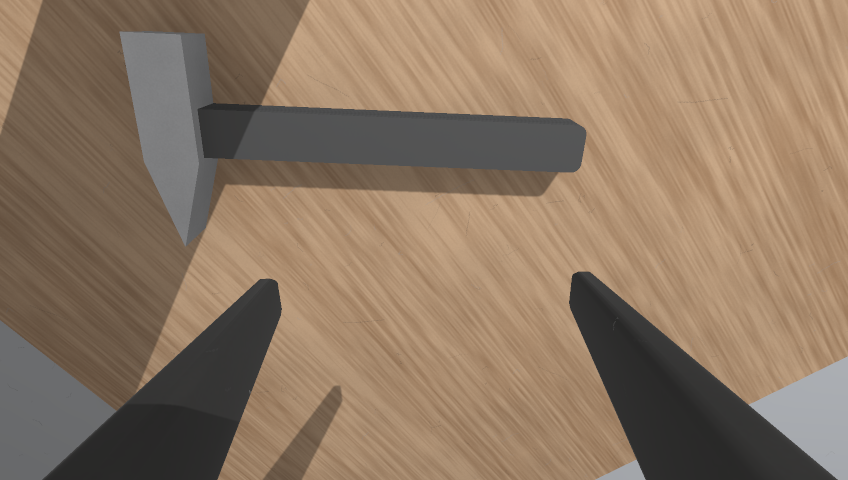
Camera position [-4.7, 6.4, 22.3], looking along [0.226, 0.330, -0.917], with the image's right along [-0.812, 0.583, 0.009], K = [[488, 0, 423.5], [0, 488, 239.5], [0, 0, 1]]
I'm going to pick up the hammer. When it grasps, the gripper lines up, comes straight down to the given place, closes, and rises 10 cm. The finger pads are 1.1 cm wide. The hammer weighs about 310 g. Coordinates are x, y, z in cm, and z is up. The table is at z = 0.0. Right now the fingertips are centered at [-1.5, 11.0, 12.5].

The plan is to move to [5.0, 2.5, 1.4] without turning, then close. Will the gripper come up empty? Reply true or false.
false

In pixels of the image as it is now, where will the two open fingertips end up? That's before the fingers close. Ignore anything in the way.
[91, 93] and [254, 90]

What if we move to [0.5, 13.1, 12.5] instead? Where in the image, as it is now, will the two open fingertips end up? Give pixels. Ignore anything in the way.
[279, 394] and [543, 388]

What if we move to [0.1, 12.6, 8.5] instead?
[309, 295] and [517, 290]
